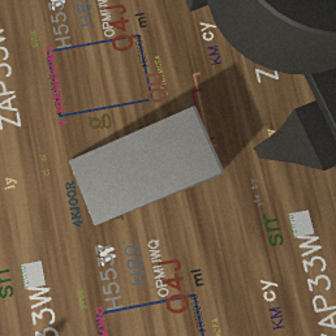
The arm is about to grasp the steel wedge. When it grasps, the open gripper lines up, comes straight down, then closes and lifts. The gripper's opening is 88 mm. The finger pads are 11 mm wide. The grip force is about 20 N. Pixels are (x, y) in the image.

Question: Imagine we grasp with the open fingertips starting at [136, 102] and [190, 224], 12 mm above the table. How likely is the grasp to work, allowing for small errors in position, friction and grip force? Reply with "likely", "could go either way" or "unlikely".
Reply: likely
